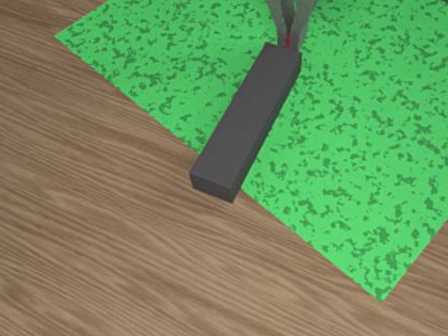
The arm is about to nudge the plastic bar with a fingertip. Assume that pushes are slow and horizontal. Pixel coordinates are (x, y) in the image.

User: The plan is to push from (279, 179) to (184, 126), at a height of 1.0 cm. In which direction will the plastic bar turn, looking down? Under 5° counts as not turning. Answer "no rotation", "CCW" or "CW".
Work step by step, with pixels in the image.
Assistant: In the image, it goes mostly left.
The center of mass is at (250, 117).
The push's line passes below the center of mass.
Pushing left, below the center of mass, turns it clockwise.
Answer: CW
